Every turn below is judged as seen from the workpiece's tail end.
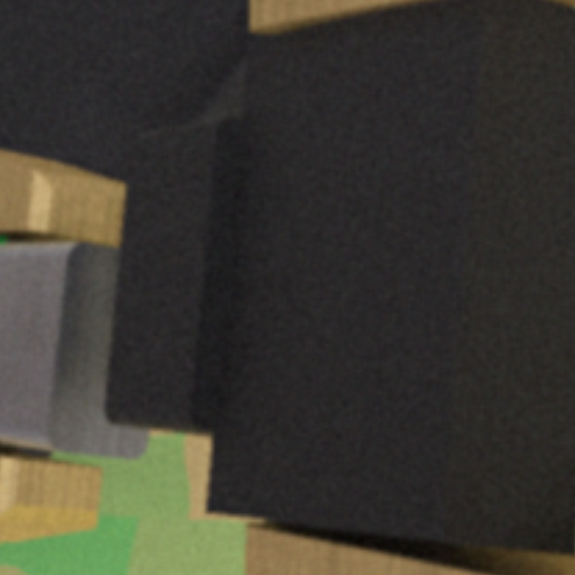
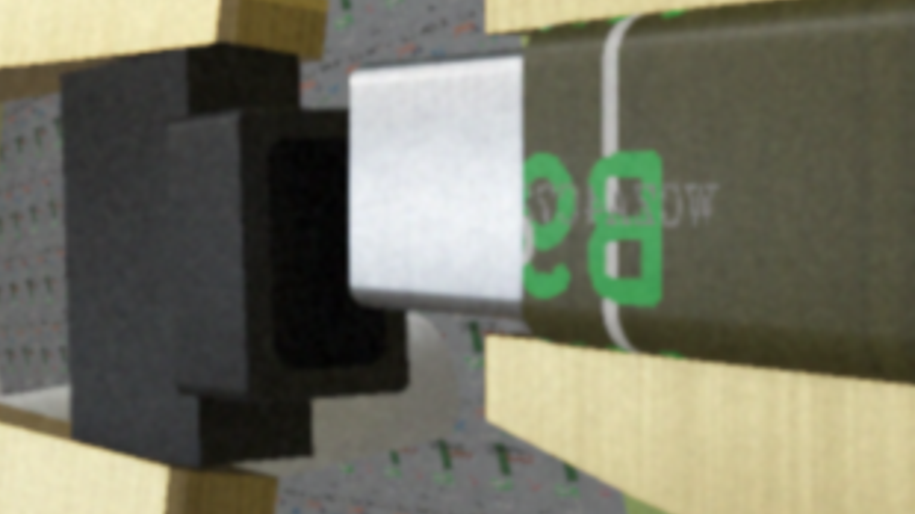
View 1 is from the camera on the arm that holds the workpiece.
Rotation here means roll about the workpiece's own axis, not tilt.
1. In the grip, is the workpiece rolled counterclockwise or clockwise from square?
clockwise
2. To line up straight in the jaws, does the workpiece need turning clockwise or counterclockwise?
counterclockwise
